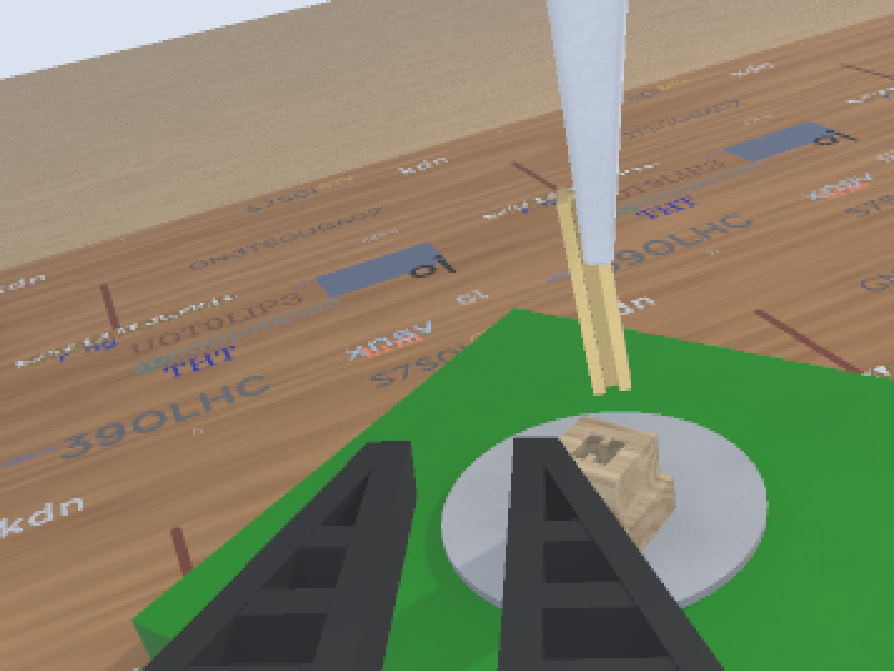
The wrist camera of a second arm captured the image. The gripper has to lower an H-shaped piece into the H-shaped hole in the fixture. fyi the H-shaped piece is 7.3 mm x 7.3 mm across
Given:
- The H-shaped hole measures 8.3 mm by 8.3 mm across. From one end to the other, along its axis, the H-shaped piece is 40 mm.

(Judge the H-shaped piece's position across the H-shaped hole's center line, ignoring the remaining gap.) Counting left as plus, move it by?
4 mm
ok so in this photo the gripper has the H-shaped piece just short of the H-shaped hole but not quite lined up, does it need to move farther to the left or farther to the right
farther to the left
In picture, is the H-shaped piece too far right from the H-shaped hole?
Yes
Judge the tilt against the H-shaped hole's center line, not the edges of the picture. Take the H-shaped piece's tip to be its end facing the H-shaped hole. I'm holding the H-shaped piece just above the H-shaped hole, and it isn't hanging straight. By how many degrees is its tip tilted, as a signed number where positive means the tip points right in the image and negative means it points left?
3.7°
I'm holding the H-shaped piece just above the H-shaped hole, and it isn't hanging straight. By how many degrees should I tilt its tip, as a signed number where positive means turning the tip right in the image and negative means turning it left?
-3.7°
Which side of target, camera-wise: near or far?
Far.
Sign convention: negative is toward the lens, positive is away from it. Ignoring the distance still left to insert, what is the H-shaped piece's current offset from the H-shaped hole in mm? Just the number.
4
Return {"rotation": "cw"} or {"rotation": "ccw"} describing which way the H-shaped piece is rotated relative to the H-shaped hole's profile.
{"rotation": "ccw"}
